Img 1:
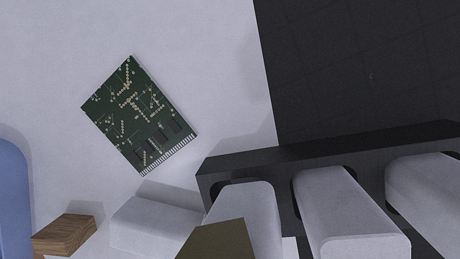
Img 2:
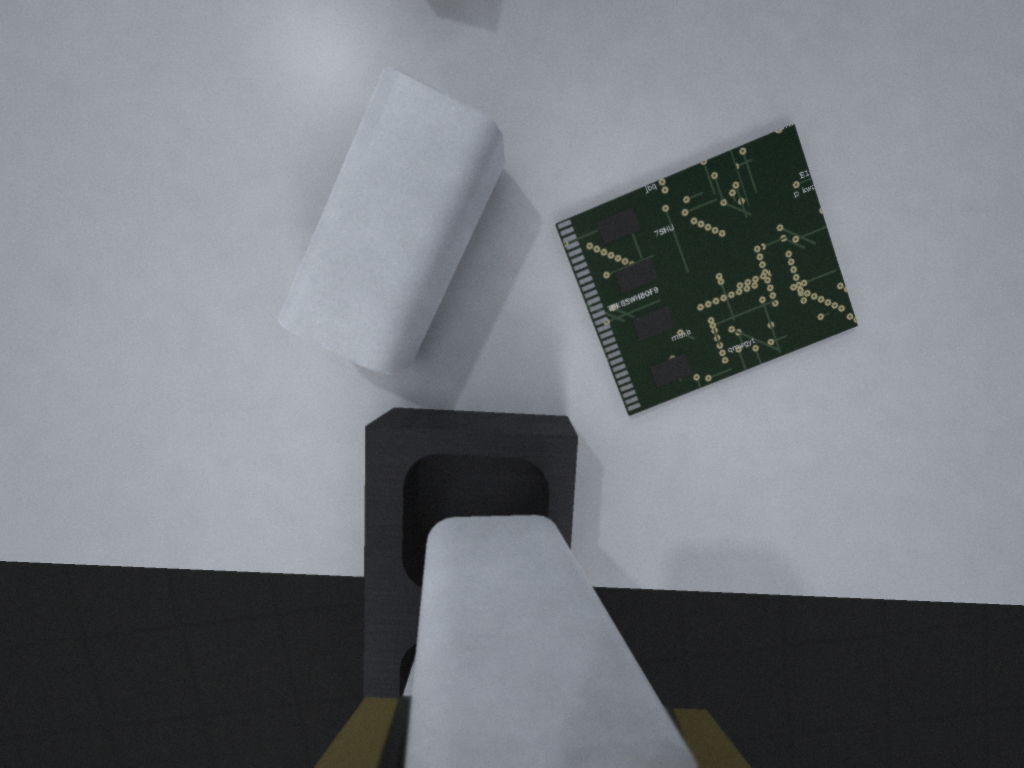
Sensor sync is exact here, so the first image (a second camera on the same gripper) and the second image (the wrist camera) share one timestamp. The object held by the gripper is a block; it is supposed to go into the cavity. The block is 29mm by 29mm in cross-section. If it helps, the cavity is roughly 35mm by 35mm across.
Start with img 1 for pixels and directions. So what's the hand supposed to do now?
Swing the block's rear end 4.7 degrees to the right and 7.8 degrees further from the camera, pivoting on its tip. Move the block 5.3 mm to the left and 7.1 mm further from the camera. Then slide it straight in.
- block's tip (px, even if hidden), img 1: [250, 208]
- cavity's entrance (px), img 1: [240, 204]
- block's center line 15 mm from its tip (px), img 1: [246, 225]
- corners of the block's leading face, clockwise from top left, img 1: [220, 186], [270, 180], [280, 230], [230, 233]
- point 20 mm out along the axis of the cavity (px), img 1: [237, 230]
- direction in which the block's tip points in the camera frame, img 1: [0.21, -0.14, 0.97]
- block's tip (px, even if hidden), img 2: [493, 578]
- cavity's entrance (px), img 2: [474, 526]
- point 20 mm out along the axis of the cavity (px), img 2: [465, 568]
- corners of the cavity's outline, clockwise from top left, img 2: [403, 451], [551, 459], [543, 597], [401, 590]
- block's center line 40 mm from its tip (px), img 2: [521, 723]
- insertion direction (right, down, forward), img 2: [0.00, -0.13, 0.99]
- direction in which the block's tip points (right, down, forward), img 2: [-0.15, -0.09, 0.98]
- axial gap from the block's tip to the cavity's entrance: 10.9 mm
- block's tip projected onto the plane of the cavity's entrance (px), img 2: [495, 554]
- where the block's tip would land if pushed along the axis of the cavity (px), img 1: [250, 195]
